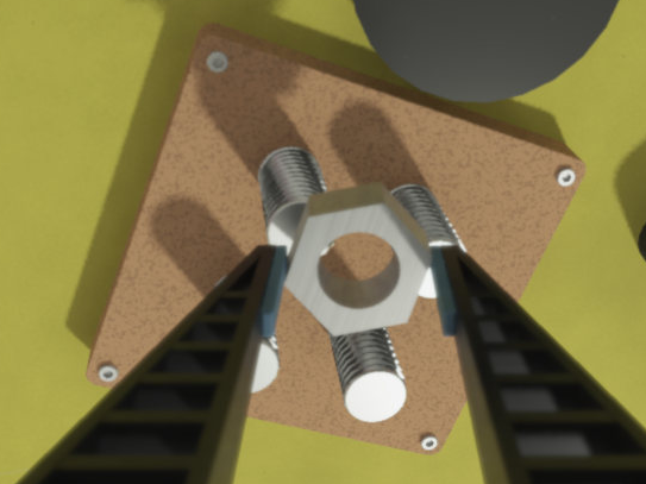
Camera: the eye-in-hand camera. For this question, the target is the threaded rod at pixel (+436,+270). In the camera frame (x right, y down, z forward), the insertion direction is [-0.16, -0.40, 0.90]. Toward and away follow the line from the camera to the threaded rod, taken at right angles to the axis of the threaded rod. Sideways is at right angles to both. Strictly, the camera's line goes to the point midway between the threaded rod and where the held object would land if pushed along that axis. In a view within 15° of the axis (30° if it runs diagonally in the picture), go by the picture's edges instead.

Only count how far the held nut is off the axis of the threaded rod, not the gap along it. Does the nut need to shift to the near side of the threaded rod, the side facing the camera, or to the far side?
far

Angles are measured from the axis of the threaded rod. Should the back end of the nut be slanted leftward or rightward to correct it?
It should be slanted rightward.

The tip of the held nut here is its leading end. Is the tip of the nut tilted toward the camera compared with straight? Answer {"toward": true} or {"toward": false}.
{"toward": false}

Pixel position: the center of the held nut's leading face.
(356, 244)

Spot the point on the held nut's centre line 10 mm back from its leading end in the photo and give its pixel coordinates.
(358, 263)

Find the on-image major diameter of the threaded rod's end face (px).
63 px

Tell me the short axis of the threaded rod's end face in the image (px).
53 px

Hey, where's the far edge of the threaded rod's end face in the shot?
(446, 294)

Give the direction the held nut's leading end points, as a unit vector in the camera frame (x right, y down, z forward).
[-0.04, -0.29, 0.96]

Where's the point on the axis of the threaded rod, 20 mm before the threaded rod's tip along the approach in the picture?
(460, 319)

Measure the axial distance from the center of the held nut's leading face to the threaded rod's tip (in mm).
9 mm

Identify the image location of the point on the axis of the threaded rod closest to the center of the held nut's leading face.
(446, 290)

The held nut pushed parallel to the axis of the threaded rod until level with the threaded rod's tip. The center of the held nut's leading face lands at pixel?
(349, 225)

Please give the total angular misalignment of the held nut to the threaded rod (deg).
9.7°
